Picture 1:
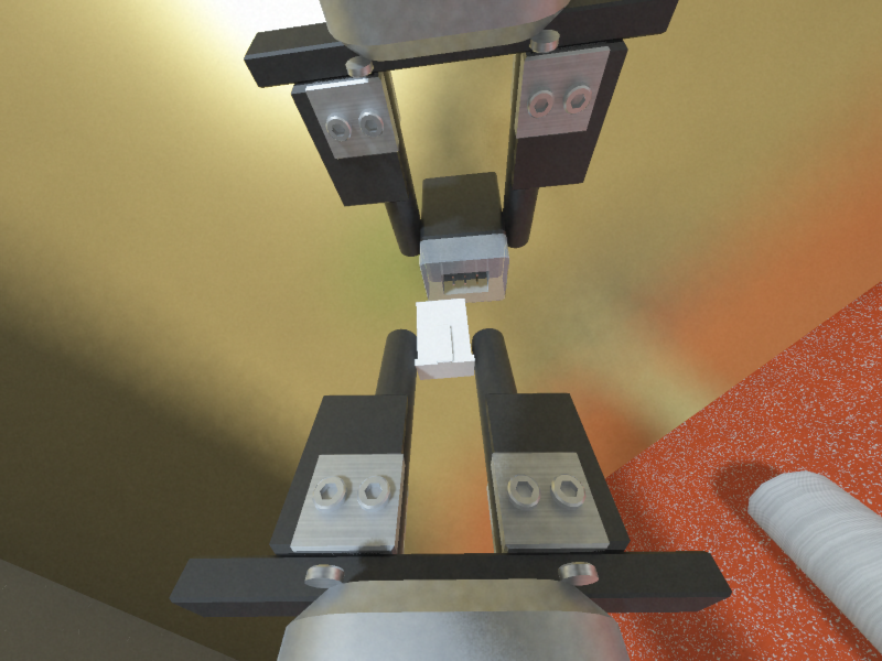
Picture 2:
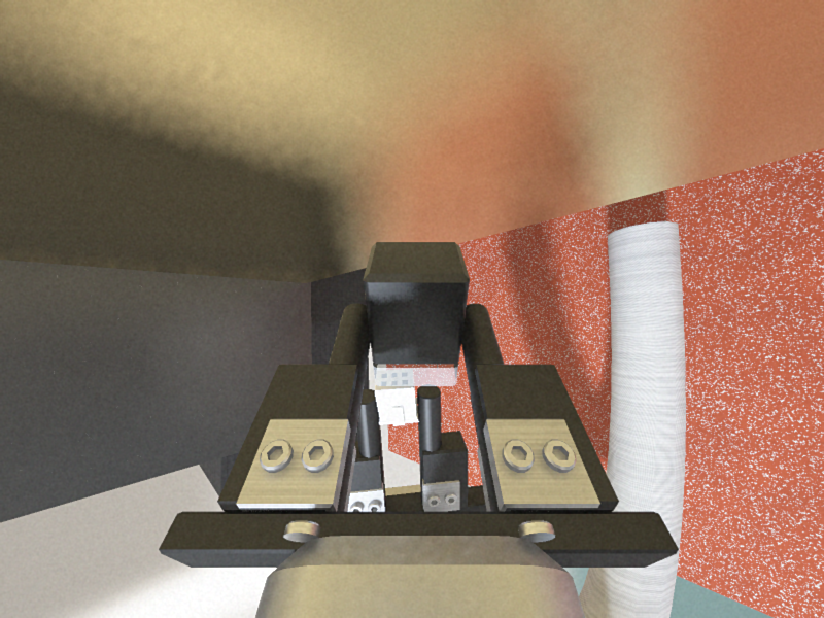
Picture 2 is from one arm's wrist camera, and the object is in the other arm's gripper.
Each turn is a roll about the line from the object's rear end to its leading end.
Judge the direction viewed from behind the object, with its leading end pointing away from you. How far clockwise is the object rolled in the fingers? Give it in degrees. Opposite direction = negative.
-3
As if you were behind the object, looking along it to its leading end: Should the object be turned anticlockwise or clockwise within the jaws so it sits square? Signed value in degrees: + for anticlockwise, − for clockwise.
-3
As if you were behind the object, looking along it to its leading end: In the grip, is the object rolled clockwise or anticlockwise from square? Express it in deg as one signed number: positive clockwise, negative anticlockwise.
-3
